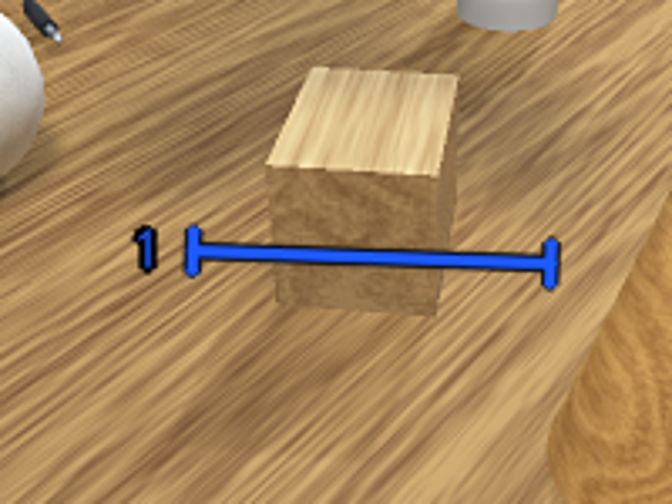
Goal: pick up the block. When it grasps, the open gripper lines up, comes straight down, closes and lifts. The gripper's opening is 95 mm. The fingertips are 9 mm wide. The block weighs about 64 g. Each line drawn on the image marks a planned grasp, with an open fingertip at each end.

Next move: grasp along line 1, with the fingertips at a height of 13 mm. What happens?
It's held firmly, and lifts cleanly.
